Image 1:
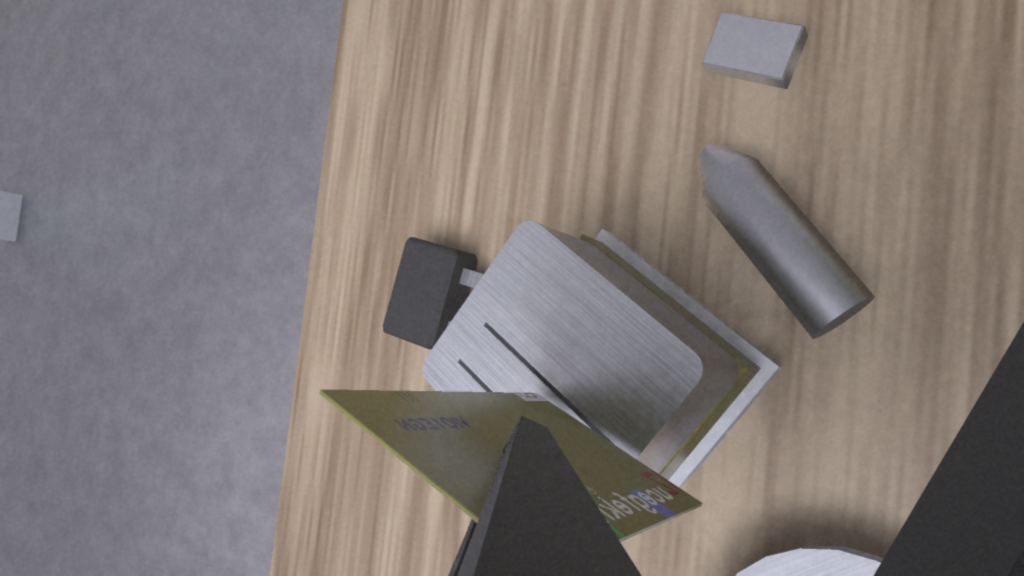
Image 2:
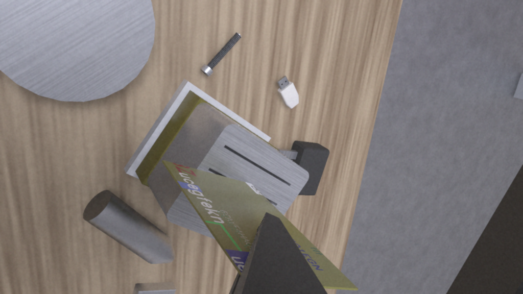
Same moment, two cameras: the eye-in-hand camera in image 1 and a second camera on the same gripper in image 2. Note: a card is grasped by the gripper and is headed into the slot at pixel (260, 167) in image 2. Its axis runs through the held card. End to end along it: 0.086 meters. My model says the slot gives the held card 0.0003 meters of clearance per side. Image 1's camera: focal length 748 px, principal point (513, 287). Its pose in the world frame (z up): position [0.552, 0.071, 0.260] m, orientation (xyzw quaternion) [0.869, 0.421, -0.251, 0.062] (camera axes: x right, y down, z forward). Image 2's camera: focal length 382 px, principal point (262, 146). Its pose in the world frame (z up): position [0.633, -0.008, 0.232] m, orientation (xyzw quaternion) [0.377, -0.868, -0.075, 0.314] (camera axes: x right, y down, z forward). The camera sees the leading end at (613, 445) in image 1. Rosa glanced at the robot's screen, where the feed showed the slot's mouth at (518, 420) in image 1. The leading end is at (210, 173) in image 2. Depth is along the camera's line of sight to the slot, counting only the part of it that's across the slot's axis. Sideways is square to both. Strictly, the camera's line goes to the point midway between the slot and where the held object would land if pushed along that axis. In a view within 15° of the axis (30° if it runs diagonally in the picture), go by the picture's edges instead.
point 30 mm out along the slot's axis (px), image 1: (461, 426)
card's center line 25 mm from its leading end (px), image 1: (573, 451)
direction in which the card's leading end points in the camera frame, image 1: [0.49, 0.13, 0.86]
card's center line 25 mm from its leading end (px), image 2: (231, 197)
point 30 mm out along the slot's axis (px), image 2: (289, 191)
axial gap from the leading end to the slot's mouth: 3 mm
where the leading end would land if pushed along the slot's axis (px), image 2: (208, 171)
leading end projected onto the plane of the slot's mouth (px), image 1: (617, 444)
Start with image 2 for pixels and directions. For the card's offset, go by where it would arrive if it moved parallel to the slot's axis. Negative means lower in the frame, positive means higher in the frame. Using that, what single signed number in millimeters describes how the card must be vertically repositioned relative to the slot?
+21 mm
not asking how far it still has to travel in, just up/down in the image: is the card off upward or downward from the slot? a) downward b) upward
a
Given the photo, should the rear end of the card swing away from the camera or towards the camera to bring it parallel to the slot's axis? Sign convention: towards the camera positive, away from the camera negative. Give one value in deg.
1
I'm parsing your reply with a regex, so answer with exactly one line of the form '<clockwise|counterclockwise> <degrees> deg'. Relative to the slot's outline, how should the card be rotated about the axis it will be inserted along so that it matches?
clockwise 11 deg
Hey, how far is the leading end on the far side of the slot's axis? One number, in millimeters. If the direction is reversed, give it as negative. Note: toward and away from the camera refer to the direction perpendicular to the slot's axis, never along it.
-23
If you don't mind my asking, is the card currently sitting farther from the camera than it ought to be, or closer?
closer
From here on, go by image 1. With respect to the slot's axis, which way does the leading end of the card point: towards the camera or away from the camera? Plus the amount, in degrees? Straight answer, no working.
0°
